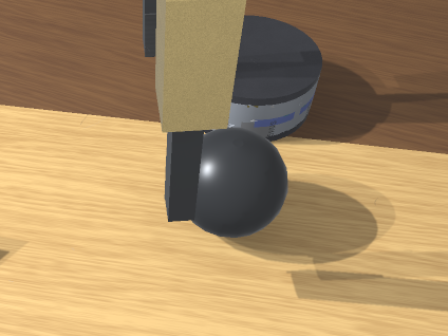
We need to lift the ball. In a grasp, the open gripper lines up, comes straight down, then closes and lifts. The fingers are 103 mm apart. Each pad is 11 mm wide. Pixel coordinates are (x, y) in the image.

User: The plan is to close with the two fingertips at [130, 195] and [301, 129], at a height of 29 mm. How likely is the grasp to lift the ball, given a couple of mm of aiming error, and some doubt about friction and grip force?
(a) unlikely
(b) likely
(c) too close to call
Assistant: c
